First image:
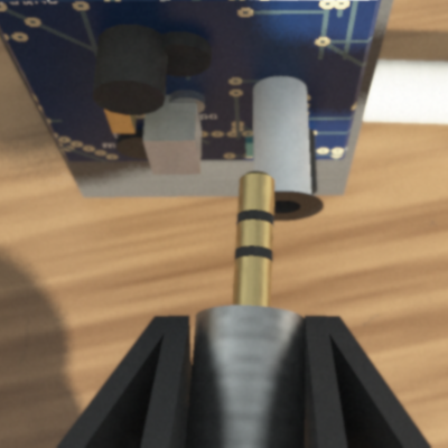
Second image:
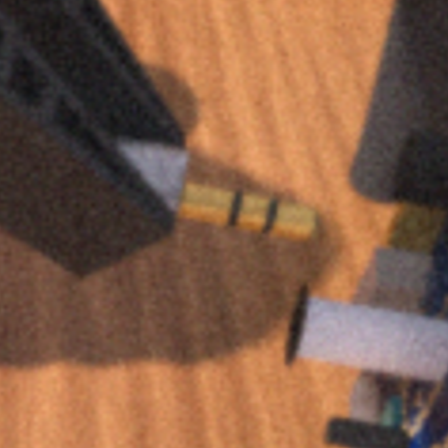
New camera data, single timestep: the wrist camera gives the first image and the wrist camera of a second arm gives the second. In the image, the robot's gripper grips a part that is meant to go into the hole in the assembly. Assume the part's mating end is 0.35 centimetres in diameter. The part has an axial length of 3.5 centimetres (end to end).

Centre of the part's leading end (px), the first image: (257, 175)
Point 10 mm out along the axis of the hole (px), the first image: (285, 295)
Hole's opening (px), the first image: (282, 206)
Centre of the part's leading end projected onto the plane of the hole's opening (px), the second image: (329, 227)
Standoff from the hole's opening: 1.2 mm
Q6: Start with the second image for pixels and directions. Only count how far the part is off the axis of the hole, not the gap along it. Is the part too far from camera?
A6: No
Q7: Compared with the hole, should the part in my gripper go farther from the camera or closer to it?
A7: It should go farther from the camera.
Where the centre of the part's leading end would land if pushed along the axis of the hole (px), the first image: (257, 164)
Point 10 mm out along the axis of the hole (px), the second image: (201, 308)
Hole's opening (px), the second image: (296, 325)
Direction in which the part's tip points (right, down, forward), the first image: [0.04, -0.88, 0.47]
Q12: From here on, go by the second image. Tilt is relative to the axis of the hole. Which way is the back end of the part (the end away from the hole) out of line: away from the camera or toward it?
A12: Away from the camera
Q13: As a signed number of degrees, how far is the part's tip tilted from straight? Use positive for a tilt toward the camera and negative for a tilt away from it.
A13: +2°
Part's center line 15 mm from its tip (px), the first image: (250, 330)
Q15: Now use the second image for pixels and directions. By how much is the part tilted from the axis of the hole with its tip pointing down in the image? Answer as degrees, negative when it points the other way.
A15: 2
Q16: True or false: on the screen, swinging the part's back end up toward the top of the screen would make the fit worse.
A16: True
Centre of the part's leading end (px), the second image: (316, 225)
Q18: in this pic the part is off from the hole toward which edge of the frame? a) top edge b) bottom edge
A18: a
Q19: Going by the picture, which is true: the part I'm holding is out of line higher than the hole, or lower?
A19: higher
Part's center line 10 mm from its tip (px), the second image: (216, 205)
